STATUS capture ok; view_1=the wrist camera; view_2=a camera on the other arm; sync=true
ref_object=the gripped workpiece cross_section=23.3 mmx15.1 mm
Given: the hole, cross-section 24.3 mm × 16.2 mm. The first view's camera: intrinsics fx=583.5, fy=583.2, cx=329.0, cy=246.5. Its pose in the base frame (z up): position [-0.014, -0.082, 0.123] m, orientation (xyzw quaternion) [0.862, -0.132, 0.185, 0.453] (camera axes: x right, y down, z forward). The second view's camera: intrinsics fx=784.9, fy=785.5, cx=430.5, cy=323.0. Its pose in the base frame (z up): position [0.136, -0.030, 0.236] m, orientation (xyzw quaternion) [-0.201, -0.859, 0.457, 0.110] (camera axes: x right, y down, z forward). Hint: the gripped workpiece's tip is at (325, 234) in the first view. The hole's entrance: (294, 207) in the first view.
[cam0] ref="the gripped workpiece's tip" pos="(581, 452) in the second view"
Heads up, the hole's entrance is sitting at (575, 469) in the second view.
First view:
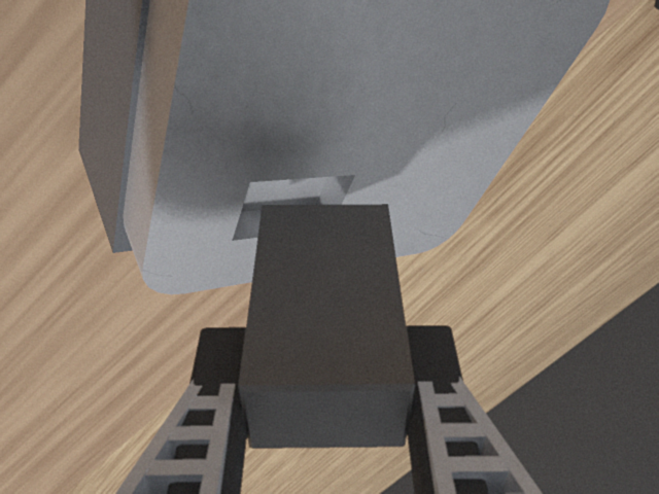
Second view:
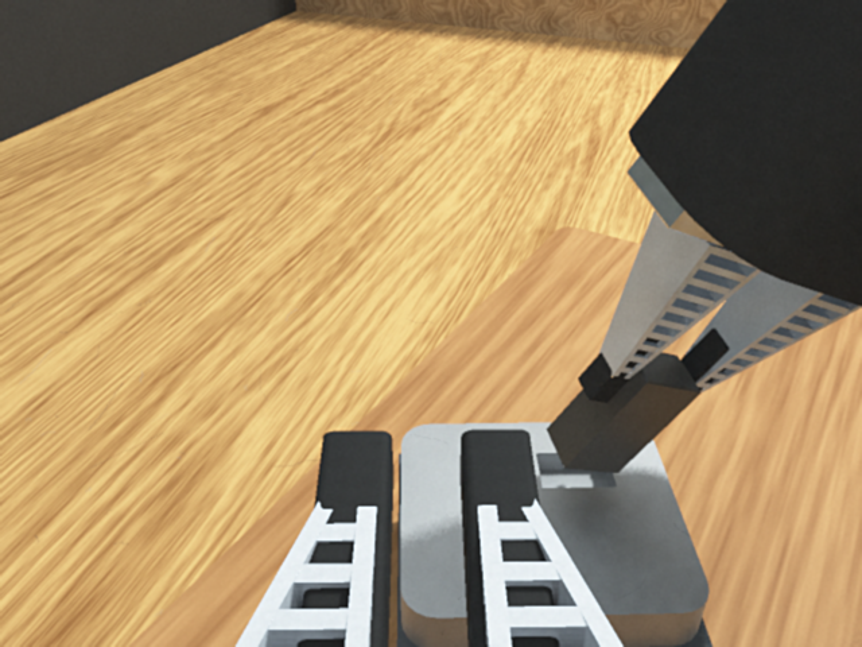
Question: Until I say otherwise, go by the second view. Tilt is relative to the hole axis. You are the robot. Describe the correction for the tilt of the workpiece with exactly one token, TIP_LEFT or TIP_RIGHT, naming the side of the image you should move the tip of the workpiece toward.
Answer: TIP_RIGHT

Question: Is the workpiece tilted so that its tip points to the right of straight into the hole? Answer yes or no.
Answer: no

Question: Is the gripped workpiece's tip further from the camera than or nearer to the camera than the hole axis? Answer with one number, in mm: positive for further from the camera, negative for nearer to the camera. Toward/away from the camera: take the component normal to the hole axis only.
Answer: -4.0

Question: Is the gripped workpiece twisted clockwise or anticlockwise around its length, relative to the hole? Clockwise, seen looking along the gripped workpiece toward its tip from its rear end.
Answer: Anticlockwise

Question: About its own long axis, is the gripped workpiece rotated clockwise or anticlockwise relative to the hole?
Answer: Anticlockwise

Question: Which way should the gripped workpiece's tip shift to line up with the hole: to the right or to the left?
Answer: Left

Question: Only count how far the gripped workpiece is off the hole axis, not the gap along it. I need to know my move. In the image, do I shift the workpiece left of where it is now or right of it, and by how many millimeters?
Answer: Left of it, 1.0 mm

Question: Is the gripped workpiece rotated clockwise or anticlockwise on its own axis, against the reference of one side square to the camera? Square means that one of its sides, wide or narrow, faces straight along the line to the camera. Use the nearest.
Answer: Clockwise
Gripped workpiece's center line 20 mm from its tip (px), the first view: (326, 309)
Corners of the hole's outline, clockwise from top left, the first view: (250, 182), (355, 174), (330, 228), (231, 240)
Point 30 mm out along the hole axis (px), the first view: (361, 322)
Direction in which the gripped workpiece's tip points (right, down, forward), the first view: [-0.01, -0.65, 0.76]
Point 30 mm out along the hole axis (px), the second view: (585, 399)
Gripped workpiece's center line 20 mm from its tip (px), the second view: (619, 413)
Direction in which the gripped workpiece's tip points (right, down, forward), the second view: [-0.48, 0.69, 0.54]
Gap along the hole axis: 11.6 mm
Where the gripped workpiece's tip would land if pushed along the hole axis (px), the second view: (577, 478)
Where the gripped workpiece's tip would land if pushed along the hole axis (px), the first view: (300, 193)

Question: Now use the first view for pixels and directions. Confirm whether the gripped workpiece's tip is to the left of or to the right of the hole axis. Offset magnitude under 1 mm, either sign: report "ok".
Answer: Right
